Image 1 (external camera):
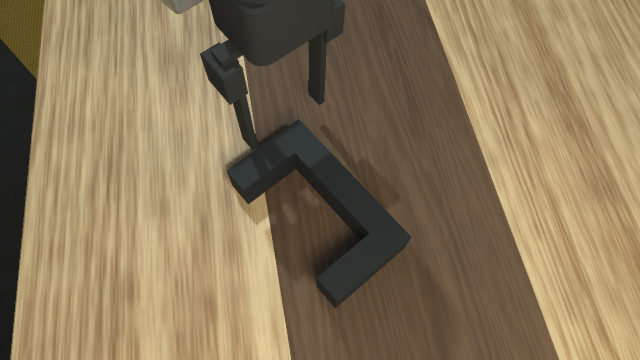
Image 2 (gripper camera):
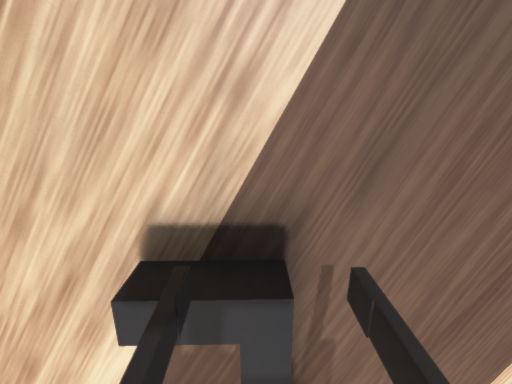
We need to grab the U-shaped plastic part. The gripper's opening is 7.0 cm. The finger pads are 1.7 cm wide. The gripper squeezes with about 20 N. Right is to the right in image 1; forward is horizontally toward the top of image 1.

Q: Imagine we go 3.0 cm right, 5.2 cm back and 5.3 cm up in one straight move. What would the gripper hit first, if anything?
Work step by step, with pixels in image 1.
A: Path of the gripper's tip: [284, 119] to [317, 141]
Height above the table: 3.4 cm to 8.7 cm
Nothing is in the way.
Answer: Nothing
